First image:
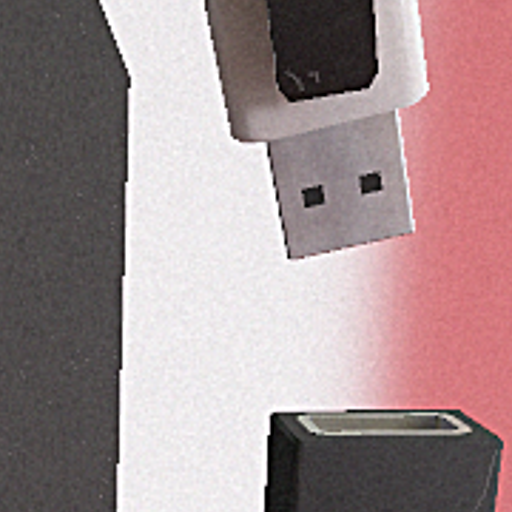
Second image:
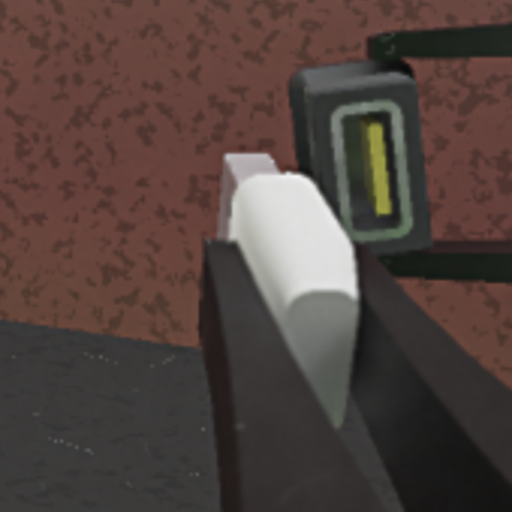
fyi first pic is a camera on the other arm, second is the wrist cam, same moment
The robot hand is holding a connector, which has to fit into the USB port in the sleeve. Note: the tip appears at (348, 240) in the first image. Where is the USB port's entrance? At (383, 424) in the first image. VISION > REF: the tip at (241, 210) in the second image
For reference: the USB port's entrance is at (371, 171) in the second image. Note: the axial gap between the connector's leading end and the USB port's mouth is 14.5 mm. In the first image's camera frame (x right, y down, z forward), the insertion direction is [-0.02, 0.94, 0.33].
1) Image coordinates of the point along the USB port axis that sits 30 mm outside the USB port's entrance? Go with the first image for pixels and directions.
(414, 68)

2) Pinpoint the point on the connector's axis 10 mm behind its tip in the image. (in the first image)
(331, 137)

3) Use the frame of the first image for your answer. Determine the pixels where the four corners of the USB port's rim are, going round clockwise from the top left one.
(306, 417), (441, 416), (461, 430), (321, 432)

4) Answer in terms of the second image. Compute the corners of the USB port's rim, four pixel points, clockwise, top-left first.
(340, 115), (390, 109), (402, 227), (352, 233)

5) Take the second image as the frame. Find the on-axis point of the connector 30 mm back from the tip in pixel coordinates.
(315, 364)

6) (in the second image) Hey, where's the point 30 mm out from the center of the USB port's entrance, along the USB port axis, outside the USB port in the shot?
(405, 214)

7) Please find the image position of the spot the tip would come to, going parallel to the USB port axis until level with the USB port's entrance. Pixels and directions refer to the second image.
(241, 190)

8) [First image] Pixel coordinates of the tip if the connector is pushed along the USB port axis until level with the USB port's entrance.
(337, 389)

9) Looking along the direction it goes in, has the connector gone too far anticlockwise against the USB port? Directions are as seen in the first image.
No

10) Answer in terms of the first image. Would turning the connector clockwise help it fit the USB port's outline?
No.

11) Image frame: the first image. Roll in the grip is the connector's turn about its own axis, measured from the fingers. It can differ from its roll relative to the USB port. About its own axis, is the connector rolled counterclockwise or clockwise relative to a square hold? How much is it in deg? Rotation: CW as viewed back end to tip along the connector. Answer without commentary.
0°

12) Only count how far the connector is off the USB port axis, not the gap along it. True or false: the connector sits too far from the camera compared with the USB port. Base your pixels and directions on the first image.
True

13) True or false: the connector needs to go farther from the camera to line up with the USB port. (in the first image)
False

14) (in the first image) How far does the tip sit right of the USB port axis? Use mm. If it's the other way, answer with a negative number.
-4.5

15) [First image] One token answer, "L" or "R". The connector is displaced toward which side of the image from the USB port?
L

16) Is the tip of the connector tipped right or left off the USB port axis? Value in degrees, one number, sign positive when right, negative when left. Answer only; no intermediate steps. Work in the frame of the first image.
13

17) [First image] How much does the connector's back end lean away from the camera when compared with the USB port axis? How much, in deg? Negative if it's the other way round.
-14

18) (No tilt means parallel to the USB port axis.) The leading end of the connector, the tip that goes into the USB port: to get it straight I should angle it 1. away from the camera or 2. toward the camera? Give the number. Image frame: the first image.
2
